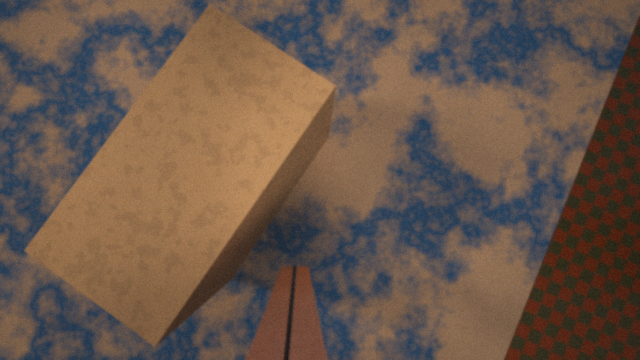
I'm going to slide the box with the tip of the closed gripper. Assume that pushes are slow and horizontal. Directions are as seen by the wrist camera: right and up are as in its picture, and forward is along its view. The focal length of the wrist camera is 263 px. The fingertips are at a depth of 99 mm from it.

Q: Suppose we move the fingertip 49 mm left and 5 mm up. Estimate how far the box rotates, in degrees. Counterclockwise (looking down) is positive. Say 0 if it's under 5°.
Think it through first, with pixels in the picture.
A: The push goes from [295, 271] to [165, 257].
In the picture, it goes mostly left.
The center of mass is at [223, 176]. Projected to the push's height, it's at [206, 172].
The push's line passes below the center of mass.
Pushing left, below the center of mass, turns it clockwise.
Answer: -23
